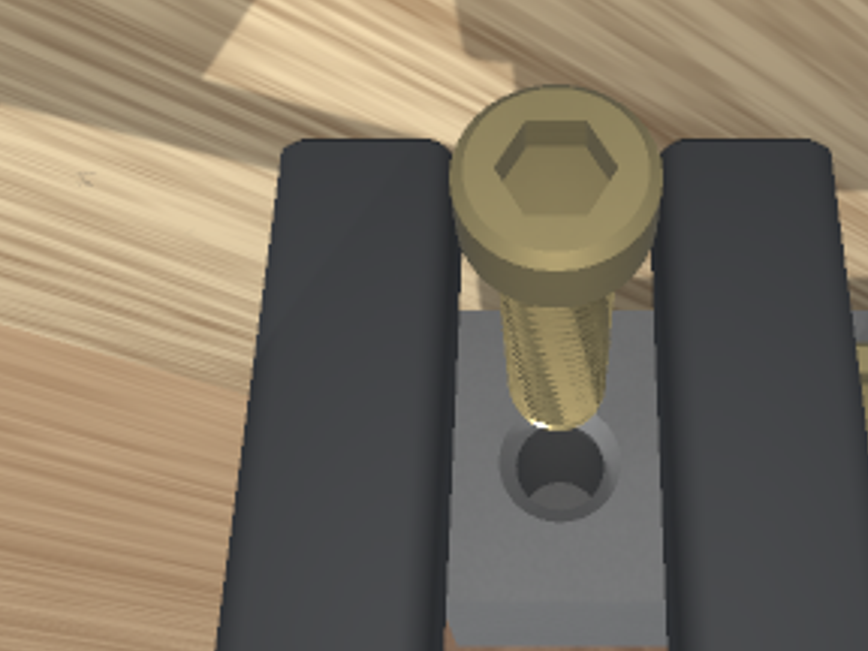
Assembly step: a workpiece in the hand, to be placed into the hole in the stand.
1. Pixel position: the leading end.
[557, 385]
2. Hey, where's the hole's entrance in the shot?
[560, 461]
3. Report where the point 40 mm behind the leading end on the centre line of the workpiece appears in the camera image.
[556, 200]
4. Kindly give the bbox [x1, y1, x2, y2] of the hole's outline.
[515, 419, 604, 505]
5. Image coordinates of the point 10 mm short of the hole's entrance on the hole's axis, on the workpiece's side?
[559, 434]
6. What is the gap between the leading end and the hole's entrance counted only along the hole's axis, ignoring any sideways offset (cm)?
2.28 cm
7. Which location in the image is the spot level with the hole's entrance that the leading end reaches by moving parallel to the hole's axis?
[557, 453]
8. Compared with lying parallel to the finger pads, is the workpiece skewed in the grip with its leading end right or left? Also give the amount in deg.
0°
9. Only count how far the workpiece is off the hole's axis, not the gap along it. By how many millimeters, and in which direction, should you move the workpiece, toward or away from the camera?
0.9 mm toward the camera
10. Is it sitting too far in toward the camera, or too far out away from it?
Too far out away from it
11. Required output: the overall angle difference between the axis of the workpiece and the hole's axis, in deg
0°
